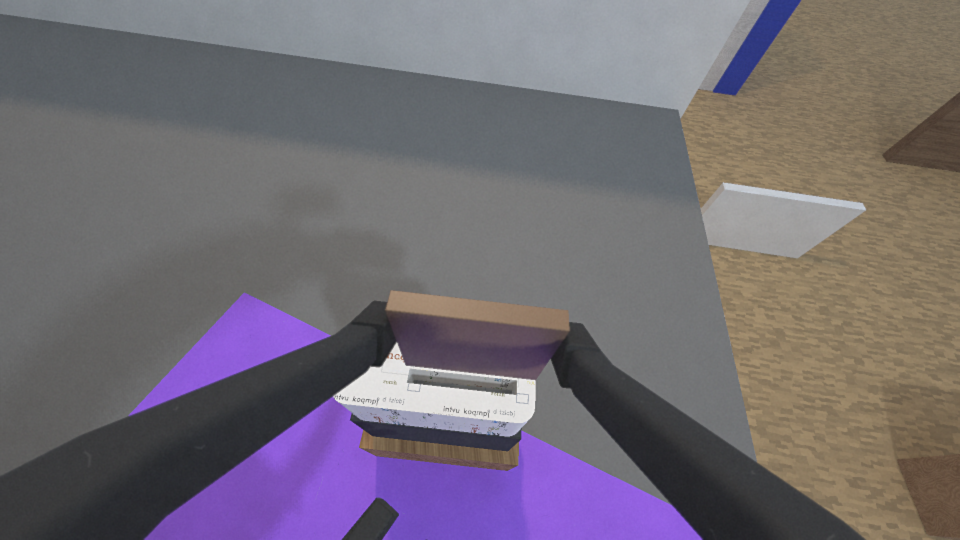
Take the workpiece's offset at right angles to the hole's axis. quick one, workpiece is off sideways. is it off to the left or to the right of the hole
to the right

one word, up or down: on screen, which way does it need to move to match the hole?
up

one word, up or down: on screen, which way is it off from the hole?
down

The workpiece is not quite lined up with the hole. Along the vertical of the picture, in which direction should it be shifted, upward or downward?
Upward
